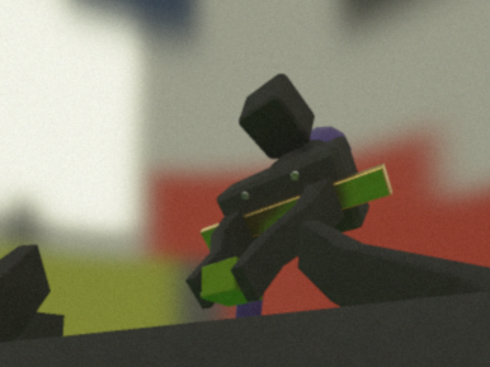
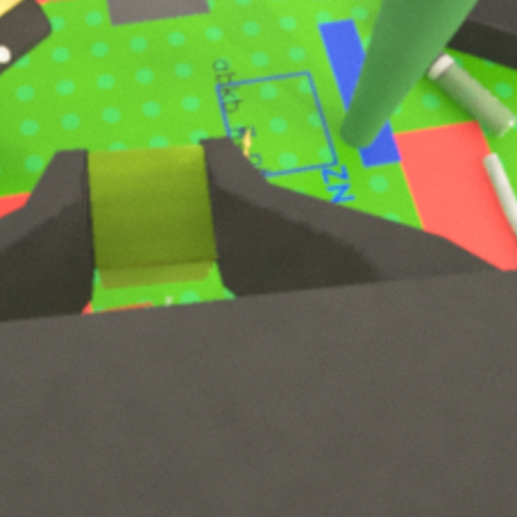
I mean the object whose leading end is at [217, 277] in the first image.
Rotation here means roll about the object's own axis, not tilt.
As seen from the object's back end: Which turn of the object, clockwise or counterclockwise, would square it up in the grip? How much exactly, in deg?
counterclockwise, 2.8°
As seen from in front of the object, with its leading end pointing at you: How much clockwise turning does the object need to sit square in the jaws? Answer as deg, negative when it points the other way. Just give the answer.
2.8
